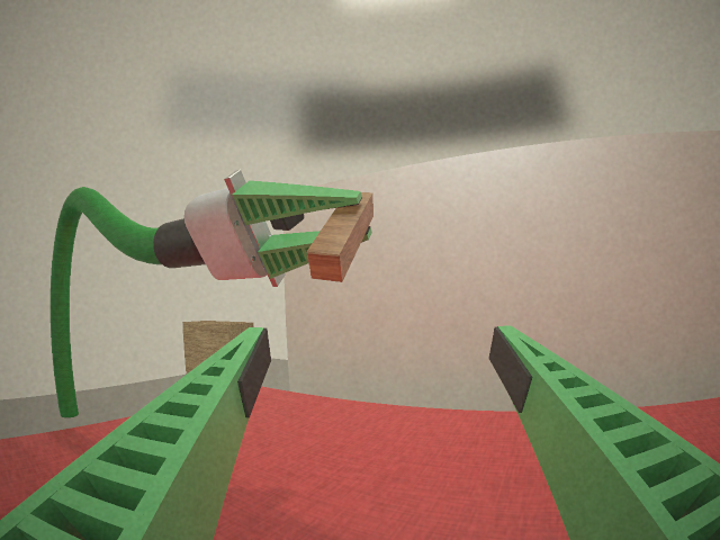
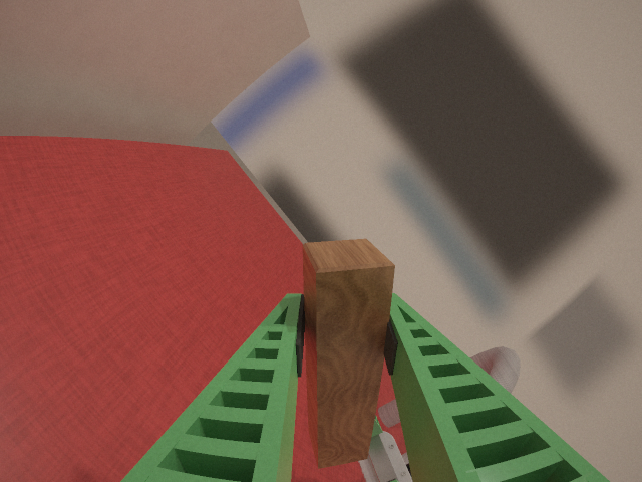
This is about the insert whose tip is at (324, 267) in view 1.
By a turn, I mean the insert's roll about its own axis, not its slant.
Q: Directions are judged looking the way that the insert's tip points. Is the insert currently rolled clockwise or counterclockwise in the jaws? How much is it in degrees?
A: Counterclockwise, 12 degrees
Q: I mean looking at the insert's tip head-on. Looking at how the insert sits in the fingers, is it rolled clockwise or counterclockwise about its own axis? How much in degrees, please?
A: Clockwise, 12 degrees
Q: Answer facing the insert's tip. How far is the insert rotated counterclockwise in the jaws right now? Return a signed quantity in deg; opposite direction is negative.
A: -12
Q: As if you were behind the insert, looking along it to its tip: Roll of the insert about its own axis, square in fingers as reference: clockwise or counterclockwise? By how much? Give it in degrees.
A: Counterclockwise, 12 degrees
